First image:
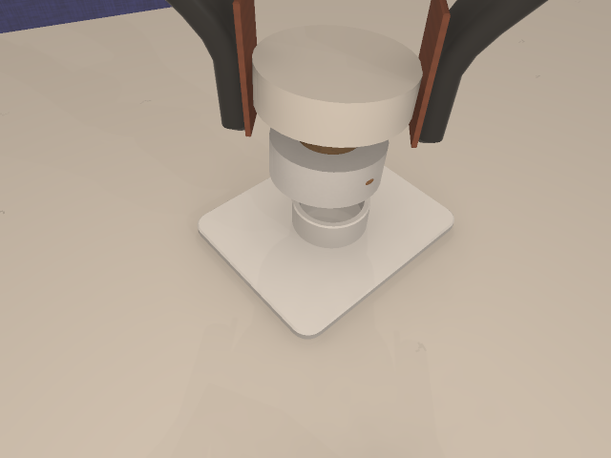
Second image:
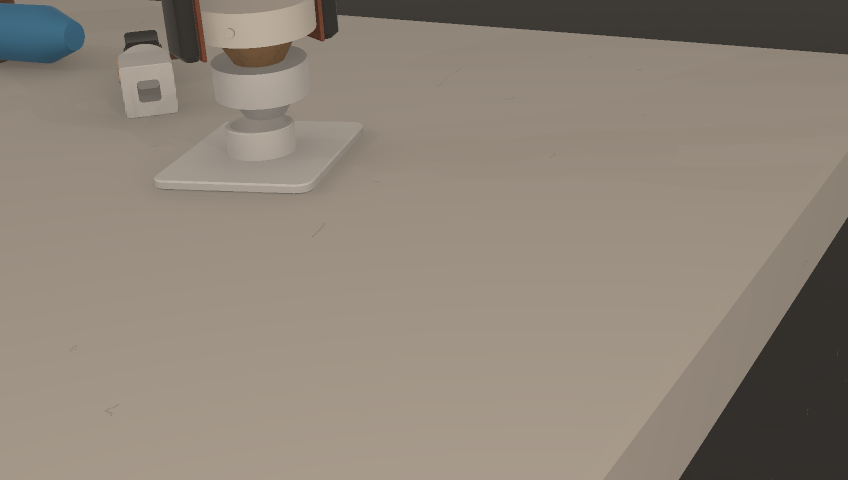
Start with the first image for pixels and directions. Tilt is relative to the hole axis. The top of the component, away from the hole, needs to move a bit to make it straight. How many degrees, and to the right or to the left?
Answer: 2° to the left
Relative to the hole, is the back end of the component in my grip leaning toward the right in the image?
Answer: Yes
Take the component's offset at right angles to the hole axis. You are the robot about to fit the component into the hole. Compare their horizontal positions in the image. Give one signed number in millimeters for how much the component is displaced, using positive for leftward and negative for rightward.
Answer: +2 mm
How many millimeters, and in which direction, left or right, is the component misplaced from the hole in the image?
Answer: 2 mm, left
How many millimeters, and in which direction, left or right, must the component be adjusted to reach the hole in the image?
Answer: 2 mm, right
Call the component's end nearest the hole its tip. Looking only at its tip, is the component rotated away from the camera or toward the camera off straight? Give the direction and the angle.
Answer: Toward the camera, 5°
